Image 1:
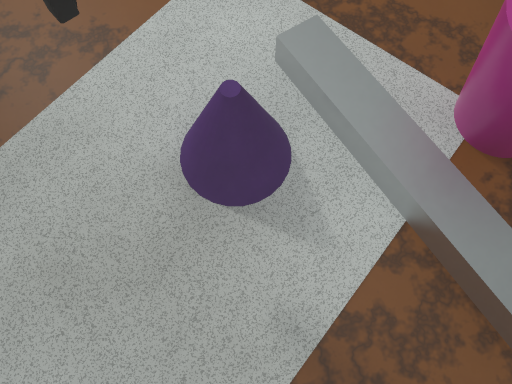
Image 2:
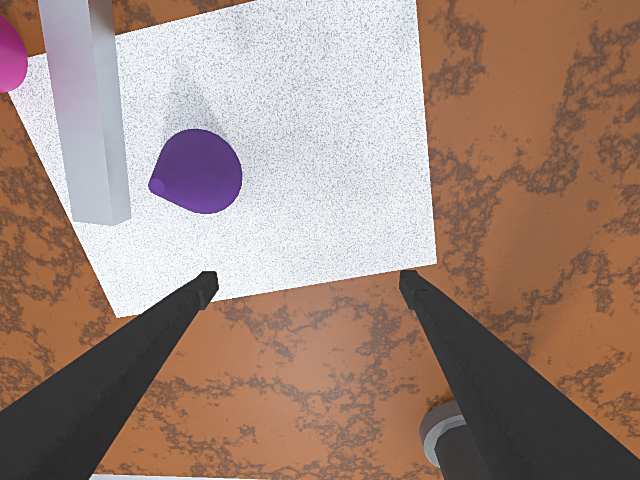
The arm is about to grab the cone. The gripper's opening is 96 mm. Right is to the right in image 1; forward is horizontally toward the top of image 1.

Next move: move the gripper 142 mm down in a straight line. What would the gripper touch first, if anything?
The table
